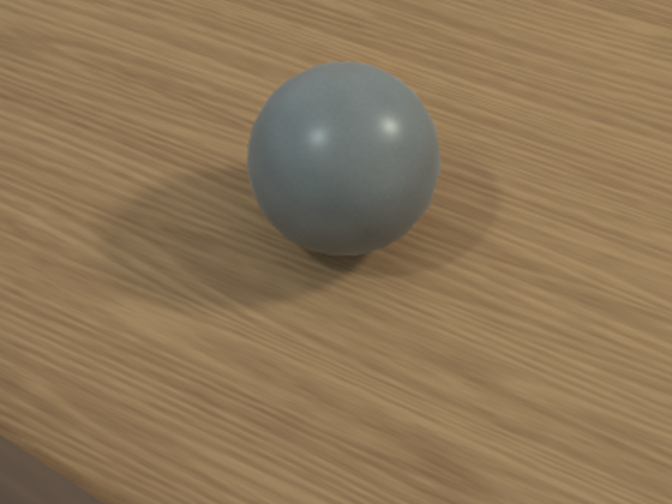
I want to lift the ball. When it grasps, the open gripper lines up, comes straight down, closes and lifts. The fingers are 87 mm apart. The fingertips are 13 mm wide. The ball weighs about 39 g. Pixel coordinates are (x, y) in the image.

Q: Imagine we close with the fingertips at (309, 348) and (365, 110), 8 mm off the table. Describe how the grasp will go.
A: It's held firmly, and lifts cleanly.
